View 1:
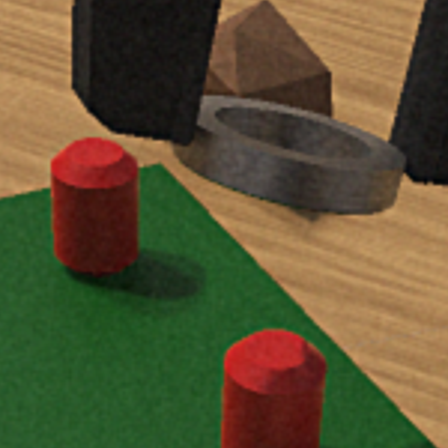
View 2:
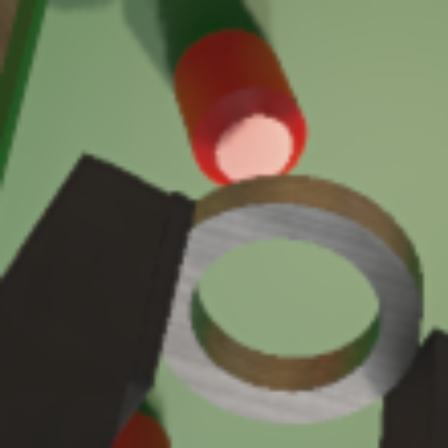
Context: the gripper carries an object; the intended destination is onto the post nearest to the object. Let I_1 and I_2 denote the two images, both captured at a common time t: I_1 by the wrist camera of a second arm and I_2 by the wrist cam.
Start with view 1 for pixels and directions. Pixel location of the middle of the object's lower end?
[284, 175]
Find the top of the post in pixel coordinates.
[276, 348]
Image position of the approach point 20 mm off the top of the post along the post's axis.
[288, 186]
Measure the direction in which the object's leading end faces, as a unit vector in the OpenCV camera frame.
[-0.23, 0.86, 0.46]
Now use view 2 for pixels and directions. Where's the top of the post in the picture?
[254, 150]
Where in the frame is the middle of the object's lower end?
[290, 283]
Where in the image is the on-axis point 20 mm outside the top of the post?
[298, 266]
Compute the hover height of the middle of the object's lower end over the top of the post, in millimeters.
20.3 mm
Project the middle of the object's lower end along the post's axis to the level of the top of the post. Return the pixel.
[246, 163]
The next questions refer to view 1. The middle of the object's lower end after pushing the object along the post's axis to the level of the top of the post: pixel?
[272, 340]
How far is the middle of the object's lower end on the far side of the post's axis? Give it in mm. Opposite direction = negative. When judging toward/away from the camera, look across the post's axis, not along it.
1.5
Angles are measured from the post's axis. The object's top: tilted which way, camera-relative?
Away from the camera.
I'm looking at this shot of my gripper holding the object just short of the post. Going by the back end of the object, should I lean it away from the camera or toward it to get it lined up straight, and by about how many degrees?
Toward the camera, 15.5°
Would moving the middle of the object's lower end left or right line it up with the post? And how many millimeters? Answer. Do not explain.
right, 0.5 mm
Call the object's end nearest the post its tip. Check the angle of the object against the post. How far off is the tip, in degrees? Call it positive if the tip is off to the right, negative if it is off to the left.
-9.1°
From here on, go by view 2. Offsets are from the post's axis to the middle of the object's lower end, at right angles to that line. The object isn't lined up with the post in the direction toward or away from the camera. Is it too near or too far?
Too far
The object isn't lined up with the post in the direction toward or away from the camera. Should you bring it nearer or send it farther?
Nearer
